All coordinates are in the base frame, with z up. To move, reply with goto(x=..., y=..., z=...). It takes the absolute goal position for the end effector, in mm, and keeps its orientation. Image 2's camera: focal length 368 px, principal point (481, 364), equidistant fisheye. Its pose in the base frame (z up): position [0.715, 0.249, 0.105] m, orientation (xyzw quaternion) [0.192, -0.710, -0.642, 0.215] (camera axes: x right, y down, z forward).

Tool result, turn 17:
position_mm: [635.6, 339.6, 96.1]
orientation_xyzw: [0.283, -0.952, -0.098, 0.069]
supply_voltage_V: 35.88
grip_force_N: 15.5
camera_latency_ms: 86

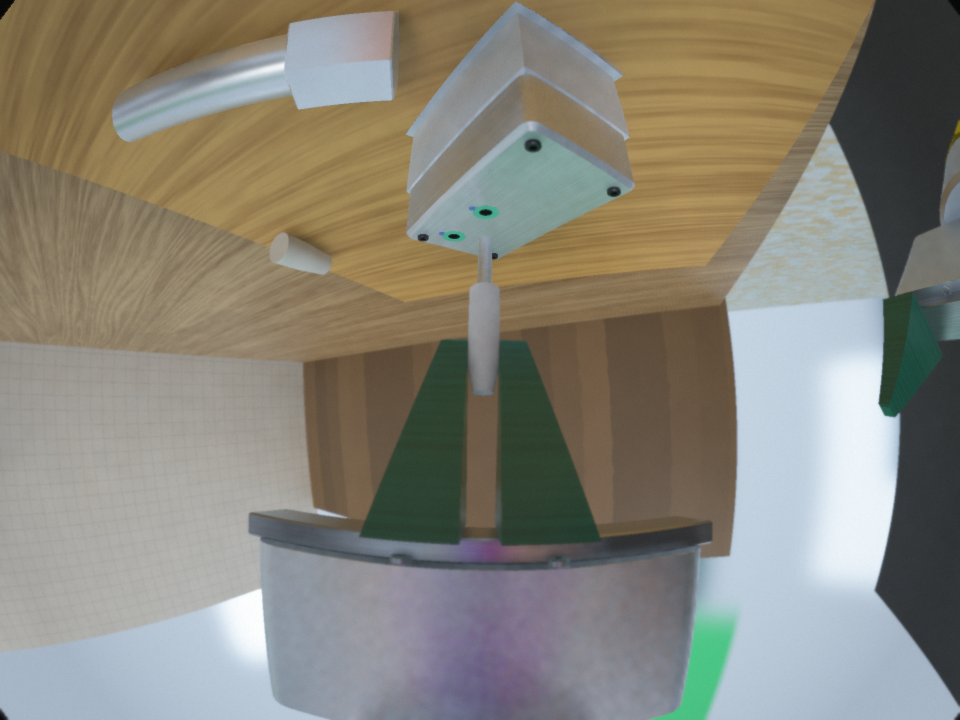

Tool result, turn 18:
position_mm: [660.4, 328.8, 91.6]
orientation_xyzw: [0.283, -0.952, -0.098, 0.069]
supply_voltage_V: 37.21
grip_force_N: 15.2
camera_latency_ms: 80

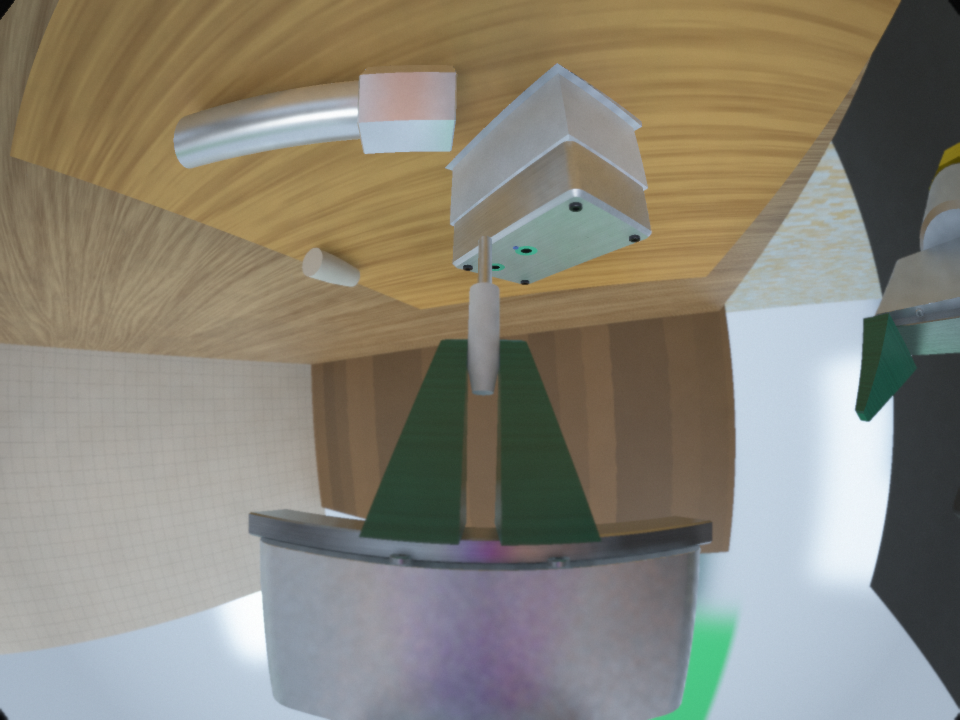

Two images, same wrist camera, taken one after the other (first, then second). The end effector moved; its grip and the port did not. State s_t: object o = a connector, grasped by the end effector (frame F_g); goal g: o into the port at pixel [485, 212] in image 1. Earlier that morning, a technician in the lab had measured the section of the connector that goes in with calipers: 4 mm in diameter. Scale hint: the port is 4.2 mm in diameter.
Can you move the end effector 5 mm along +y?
goto(x=660.4, y=333.8, z=91.6)
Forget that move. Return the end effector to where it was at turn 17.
goto(x=635.6, y=339.6, z=96.1)
